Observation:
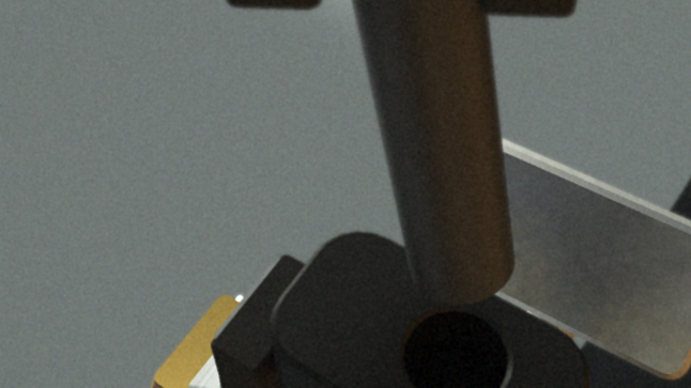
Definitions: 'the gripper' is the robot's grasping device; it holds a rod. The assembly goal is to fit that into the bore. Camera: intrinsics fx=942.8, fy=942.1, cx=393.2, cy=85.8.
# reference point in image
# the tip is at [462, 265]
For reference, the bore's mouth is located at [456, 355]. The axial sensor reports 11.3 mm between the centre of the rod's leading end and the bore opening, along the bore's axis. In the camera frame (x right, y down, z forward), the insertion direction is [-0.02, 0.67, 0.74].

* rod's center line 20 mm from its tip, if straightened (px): [475, 170]
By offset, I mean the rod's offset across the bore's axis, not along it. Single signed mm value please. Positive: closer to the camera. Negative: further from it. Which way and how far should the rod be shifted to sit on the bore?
7
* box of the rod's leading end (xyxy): [416, 230, 509, 303]
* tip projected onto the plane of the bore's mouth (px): [456, 309]
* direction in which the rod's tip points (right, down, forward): [0.15, 0.78, 0.61]
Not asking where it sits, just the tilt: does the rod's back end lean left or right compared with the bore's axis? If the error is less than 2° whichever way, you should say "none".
left
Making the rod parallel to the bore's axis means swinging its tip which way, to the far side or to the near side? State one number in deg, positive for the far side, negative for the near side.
+8
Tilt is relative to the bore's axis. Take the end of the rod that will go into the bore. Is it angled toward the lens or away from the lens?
Toward the lens
